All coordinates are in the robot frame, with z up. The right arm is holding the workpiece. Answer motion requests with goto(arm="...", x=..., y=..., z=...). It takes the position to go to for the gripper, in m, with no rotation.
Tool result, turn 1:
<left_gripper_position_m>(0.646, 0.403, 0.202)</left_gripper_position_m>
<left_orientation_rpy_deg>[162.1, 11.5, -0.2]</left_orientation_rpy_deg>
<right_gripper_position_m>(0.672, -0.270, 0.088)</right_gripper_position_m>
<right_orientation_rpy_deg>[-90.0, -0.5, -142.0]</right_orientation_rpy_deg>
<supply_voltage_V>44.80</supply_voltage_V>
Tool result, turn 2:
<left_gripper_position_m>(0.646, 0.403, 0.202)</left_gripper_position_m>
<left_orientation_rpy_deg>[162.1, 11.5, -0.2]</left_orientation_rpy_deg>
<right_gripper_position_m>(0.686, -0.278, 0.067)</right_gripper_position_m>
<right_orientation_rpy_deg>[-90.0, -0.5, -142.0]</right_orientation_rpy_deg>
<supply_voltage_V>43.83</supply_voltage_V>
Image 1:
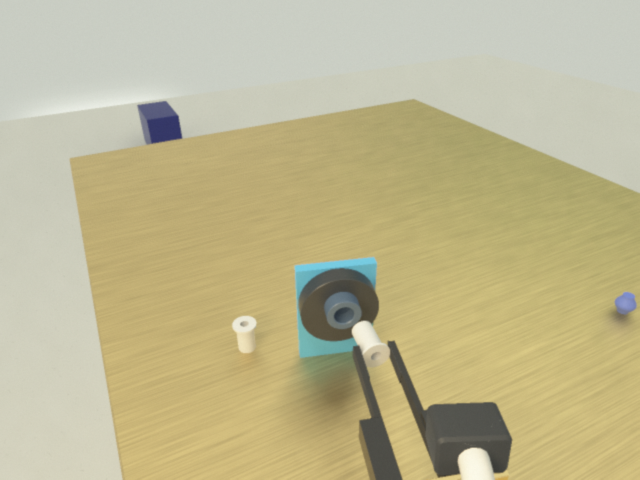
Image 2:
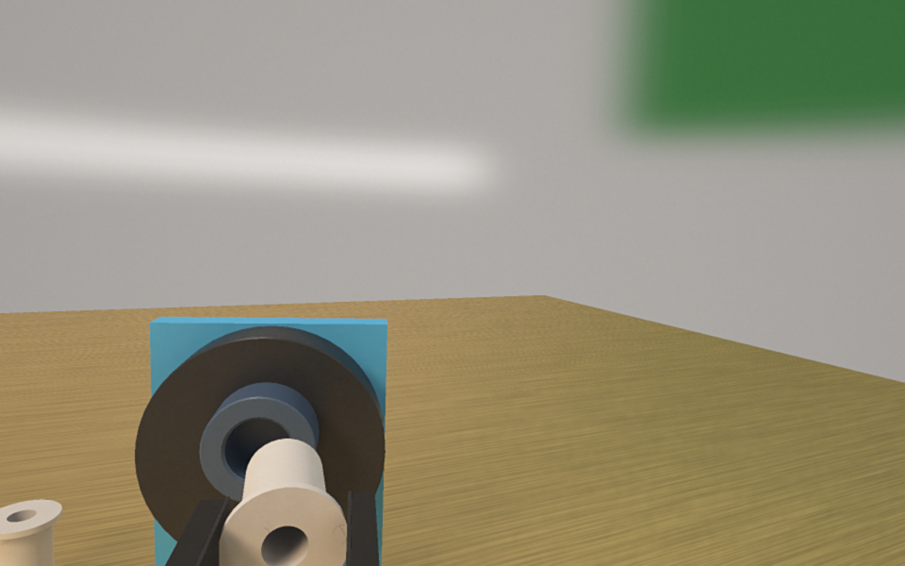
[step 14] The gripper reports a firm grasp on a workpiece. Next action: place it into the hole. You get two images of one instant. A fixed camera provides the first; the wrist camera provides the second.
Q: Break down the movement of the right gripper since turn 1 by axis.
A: (0.014, -0.008, -0.021)
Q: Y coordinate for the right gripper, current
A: -0.278 m
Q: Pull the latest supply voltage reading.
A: 43.83 V
